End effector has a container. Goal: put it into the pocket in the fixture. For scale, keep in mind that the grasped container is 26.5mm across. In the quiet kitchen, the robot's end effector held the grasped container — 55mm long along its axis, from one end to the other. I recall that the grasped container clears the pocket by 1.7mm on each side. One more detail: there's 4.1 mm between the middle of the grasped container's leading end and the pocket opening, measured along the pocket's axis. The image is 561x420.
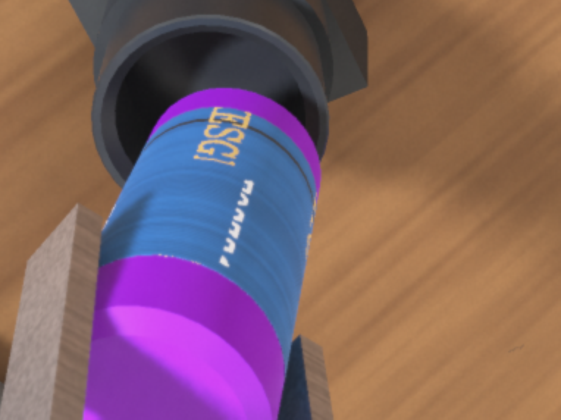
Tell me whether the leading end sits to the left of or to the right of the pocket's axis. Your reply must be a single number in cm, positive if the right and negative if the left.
0.41

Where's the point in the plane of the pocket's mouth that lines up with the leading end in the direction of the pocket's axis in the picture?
[235, 147]

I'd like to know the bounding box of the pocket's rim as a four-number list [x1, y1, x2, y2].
[113, 37, 306, 208]

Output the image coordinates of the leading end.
[234, 161]

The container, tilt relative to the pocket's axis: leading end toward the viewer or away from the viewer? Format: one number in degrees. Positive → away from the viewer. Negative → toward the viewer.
1.5

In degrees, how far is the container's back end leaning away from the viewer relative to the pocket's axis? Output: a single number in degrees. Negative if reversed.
-1.5

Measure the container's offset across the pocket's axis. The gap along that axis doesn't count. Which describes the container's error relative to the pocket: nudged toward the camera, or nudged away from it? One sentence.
It's nudged away from the camera.

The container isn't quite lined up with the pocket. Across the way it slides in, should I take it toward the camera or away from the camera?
toward

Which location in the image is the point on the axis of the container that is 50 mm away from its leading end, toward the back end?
[156, 393]

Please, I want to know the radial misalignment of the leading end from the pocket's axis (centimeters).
0.55 cm
